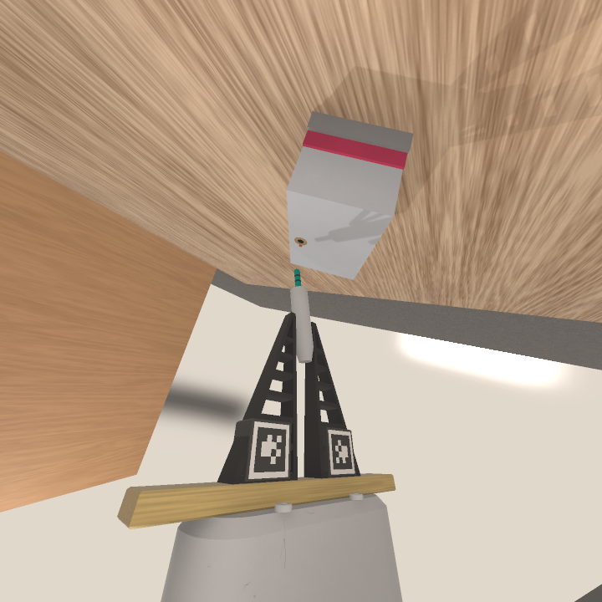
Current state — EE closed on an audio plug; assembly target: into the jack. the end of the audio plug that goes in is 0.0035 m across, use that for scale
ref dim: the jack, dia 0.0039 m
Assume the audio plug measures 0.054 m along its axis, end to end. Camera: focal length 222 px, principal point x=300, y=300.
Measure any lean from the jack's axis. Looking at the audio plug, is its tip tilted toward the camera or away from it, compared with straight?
away
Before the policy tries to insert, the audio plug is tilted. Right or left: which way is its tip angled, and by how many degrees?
Left, 18.8 degrees
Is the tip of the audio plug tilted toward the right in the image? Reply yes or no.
no
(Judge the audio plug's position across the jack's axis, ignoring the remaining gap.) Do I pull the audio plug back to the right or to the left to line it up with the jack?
left
